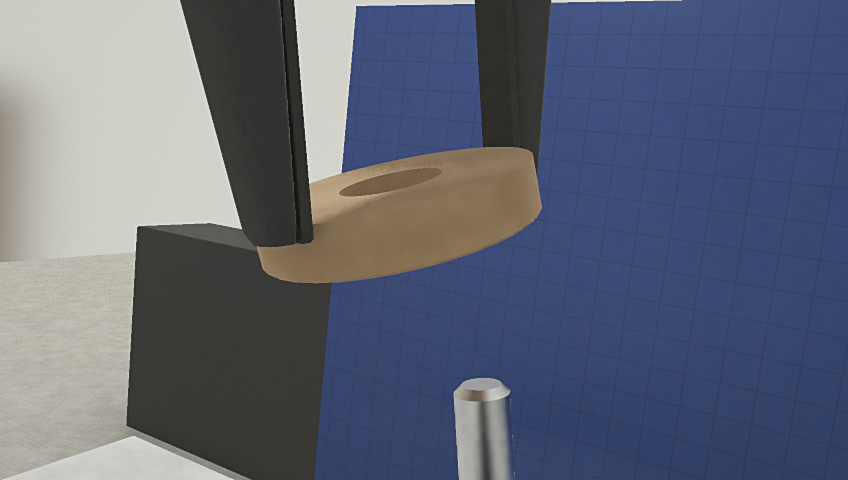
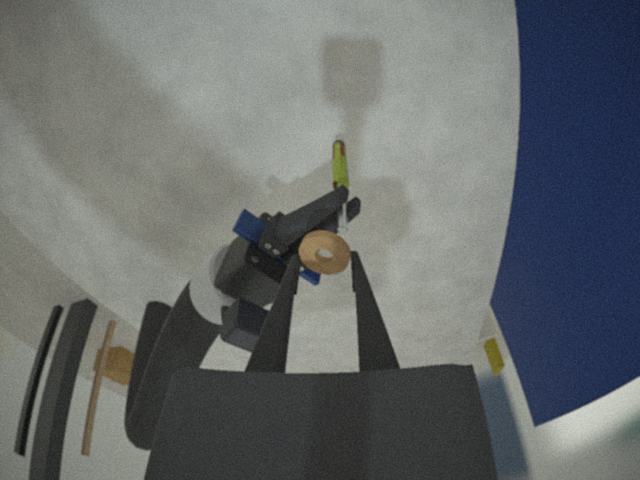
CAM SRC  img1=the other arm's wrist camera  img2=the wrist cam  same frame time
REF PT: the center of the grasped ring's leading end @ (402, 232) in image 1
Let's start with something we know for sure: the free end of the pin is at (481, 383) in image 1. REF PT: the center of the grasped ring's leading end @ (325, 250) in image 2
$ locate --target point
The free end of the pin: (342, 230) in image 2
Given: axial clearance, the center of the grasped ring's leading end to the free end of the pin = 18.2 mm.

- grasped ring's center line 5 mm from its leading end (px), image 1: (391, 184)
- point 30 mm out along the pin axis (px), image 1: (465, 112)
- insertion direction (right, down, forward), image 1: [0.07, 0.99, 0.10]
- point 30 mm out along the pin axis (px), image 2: (344, 265)
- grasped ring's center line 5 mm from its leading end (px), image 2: (323, 256)
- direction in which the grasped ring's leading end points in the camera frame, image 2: [0.24, -0.63, 0.74]
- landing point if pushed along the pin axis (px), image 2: (326, 230)
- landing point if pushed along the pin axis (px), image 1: (414, 407)
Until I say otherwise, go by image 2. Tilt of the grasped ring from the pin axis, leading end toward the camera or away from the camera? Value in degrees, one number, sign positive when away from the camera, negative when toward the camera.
-1.1
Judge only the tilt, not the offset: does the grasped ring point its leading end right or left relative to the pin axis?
right
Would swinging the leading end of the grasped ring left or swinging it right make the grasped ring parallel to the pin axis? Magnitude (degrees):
left, 12.0°
